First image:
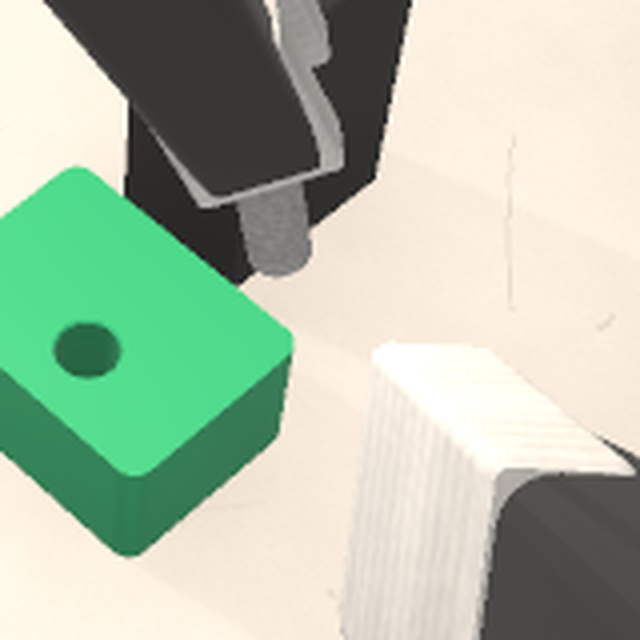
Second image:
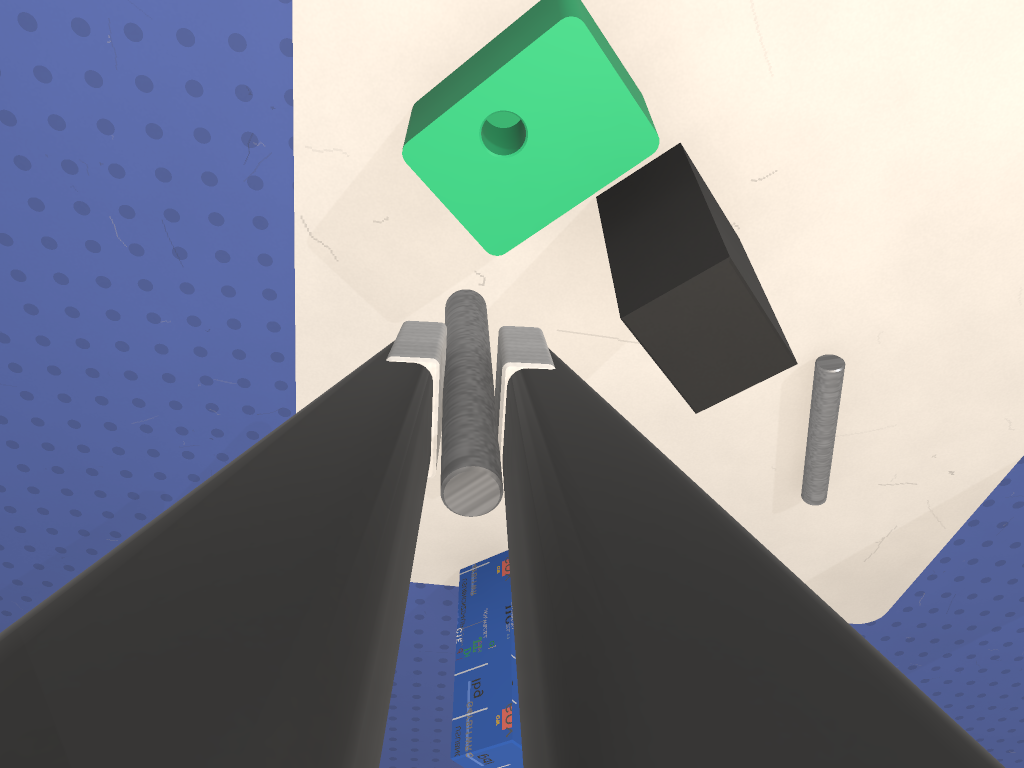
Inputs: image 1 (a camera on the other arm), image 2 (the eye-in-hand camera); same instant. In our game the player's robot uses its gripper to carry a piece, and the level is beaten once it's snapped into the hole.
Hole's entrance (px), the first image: (88, 349)
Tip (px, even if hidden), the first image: (280, 253)
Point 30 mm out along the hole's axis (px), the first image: (92, 227)
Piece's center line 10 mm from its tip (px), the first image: (272, 207)
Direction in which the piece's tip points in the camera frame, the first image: [0.24, 0.53, 0.81]
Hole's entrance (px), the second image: (503, 134)
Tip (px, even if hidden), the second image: (465, 307)
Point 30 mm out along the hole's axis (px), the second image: (503, 197)
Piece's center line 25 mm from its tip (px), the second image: (467, 362)
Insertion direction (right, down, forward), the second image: [-0.01, -0.65, 0.76]
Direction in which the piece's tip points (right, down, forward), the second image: [-0.07, -0.49, 0.87]
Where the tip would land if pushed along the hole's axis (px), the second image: (470, 234)
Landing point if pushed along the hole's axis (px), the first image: (260, 378)
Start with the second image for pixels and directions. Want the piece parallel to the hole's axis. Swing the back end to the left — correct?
Yes
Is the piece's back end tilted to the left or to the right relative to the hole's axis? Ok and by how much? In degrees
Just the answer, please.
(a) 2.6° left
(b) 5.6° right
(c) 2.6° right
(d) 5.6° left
c
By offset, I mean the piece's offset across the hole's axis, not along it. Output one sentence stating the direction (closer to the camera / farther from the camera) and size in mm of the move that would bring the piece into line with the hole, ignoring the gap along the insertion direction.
Move it 25 mm closer to the camera.
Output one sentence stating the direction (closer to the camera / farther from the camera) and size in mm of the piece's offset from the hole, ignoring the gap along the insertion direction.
The piece is 25 mm farther from the camera.
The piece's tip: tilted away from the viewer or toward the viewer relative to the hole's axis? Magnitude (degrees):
Away, 11.5°
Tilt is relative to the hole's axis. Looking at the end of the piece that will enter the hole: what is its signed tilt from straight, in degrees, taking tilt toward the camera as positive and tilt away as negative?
-11.5°
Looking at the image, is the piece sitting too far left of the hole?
Yes
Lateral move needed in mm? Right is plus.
7 mm
